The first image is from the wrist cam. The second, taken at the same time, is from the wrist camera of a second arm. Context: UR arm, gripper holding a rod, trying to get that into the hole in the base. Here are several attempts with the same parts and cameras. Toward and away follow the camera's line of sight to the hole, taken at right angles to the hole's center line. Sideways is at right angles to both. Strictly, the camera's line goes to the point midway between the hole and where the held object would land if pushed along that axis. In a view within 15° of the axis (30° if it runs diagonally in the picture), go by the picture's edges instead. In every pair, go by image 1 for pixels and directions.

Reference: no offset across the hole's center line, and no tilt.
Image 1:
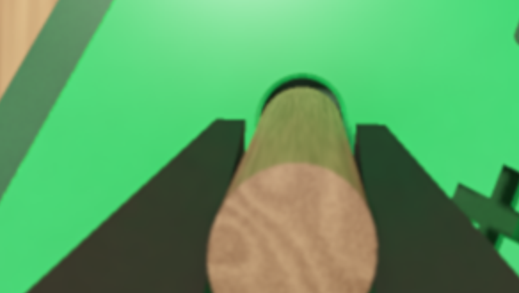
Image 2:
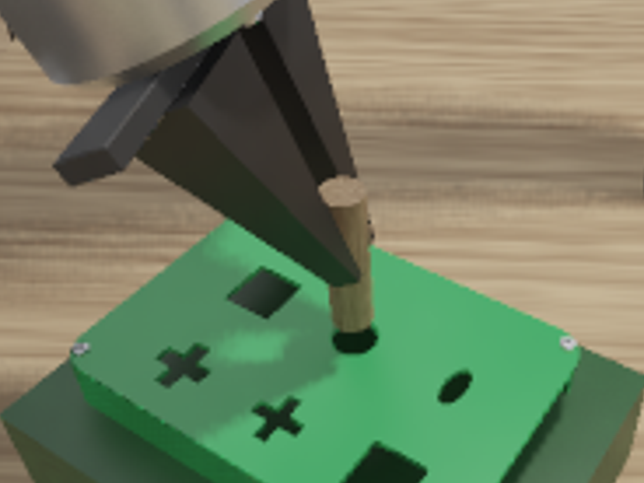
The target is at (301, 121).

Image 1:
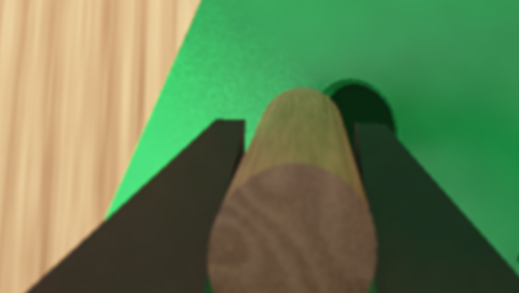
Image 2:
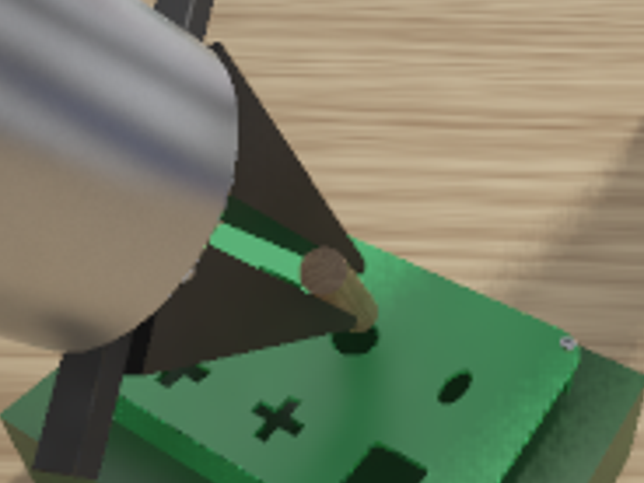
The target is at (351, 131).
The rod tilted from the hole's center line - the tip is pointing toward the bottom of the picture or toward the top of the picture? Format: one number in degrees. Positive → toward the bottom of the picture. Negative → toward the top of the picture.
-11
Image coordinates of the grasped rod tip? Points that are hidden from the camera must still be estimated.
(300, 131)

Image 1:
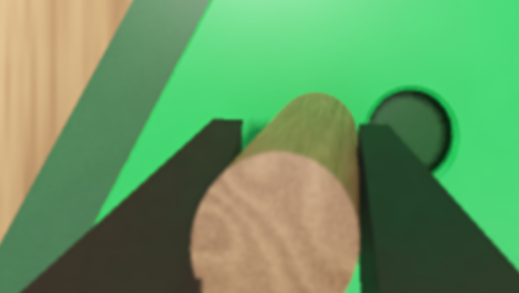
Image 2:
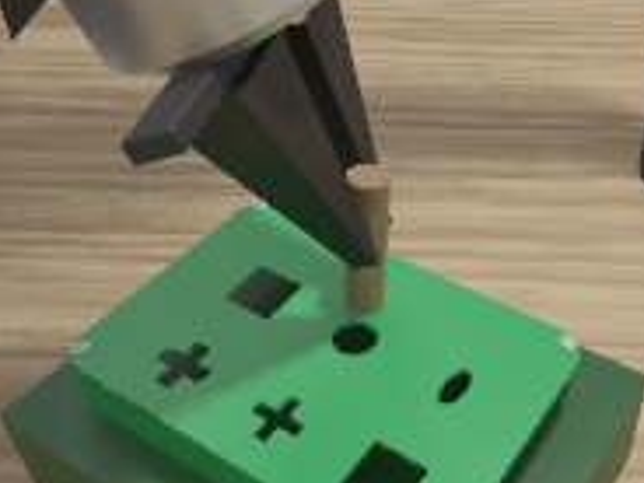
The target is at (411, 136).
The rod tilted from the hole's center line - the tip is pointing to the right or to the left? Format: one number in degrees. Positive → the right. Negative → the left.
4
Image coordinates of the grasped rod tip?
(315, 136)

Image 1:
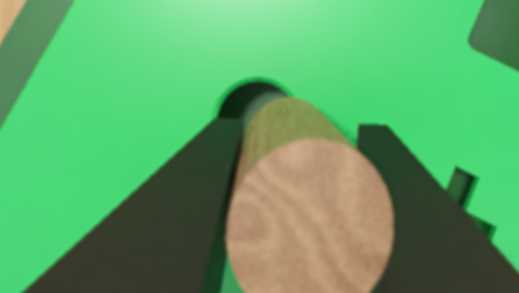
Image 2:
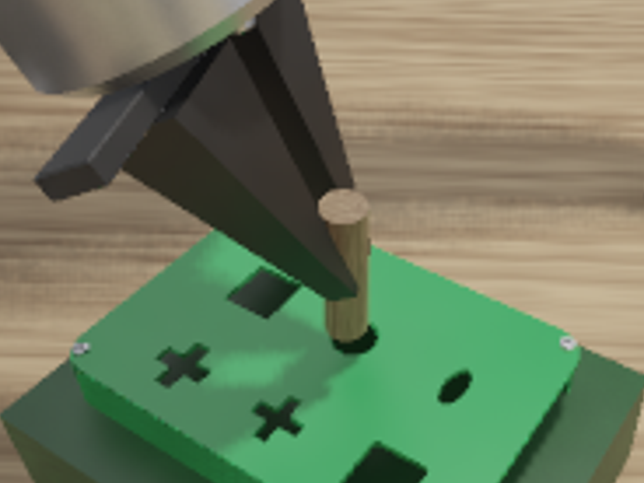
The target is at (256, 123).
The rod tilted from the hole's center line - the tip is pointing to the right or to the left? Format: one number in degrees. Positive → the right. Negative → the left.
-4
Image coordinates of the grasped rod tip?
(287, 141)

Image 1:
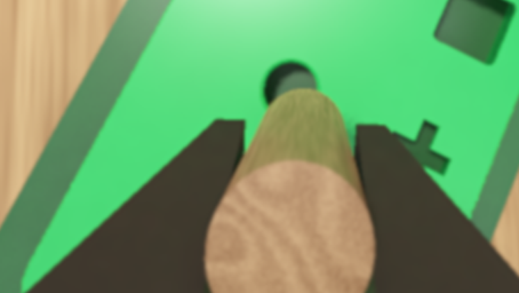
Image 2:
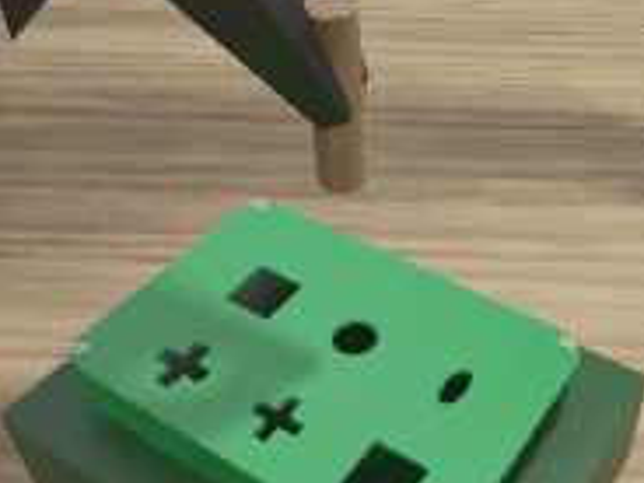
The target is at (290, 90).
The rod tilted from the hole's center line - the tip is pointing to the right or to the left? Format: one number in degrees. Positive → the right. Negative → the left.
0
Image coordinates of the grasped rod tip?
(302, 132)
